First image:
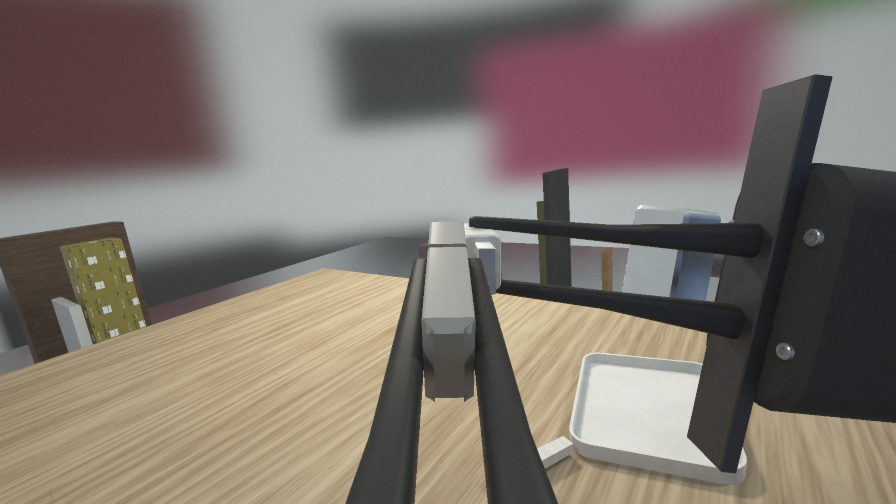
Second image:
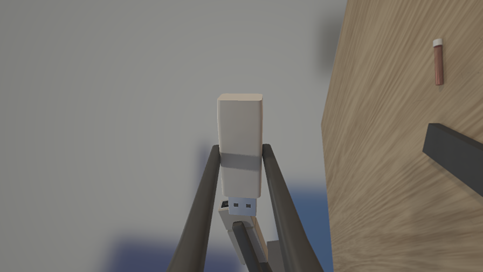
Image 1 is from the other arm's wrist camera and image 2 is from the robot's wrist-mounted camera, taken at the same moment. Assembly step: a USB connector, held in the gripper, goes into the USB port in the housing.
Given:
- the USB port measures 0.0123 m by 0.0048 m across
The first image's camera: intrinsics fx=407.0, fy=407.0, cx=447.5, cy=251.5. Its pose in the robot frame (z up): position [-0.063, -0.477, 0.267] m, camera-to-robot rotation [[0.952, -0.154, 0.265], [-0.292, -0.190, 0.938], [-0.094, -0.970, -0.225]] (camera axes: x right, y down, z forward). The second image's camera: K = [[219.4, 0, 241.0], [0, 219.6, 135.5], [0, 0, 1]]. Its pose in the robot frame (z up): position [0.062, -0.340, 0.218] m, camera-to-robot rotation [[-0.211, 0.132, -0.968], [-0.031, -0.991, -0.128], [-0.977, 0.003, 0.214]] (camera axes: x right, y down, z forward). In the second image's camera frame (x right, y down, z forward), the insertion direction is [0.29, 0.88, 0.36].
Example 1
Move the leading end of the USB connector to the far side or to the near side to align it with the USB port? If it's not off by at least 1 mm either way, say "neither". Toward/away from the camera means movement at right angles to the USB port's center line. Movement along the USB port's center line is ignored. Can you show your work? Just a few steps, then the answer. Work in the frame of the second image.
The second image: tip at [242, 212], USB port at [233, 202]
The first image: tip at [486, 271], USB port at [447, 251]
Let g be the gap along the axis, d the offset away from the second image's camera, and s the offset to the right in the second image
s ≈ 2.6 mm
In the second image it looks -5.3 mm out along the axis: 0.8 g + 0.59 d - 0.01 s = -5.3
In the first image it looks 9.8 mm across the axis (right is positive): -0.93 d - 0.37 s = 9.8
Solving: g = 1.9 mm, d = -11.6 mm
Answer: Far side
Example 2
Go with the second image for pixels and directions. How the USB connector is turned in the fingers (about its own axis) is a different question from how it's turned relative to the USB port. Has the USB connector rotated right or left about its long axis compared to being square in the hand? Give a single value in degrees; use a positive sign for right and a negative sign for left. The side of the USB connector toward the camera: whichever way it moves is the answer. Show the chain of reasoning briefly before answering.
Across its tip, its midline runs from [229, 211] to [256, 213]
Square in the fingers, that would run from [229, 212] to [256, 211]
So it's rolled about 8° left
Answer: -8
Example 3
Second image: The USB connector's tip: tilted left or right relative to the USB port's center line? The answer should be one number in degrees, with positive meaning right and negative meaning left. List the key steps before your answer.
Tip at [242, 212]
50 mm back along its center line: [240, 102]
If it were straight, that would be at [202, 107]
The difference has a component of 36.0 px right
At about 2.78 px/mm, that's 36.0 / 2.78 = 12.9 mm
Its back end leans asin(12.9 / 50) = 15° that way, so its tip points left
Answer: -15
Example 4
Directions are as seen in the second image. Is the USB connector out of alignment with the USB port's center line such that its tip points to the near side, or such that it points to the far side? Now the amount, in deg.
Far side, 6°
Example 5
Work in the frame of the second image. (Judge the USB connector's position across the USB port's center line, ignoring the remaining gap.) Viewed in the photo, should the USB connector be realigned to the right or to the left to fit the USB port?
Left
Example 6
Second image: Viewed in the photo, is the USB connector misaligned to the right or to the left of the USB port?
Right
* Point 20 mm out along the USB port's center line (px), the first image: [447, 221]
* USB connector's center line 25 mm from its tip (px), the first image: [478, 255]
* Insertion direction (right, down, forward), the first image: [0.01, 0.42, -0.91]
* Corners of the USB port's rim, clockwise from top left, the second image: [222, 201], [245, 197], [244, 204], [220, 208]
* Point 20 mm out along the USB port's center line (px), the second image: [220, 169]
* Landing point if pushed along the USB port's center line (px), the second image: [244, 215]
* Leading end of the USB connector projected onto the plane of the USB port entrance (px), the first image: [487, 275]
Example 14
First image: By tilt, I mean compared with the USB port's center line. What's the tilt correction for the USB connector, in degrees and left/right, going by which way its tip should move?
2° left
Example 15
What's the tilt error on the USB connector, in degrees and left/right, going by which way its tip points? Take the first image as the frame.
2° right
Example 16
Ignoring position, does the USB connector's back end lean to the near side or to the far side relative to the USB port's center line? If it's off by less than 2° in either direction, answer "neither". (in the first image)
Far side
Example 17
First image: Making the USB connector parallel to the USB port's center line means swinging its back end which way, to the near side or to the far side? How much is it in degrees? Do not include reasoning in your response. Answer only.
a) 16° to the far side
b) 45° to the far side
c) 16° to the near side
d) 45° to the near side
c
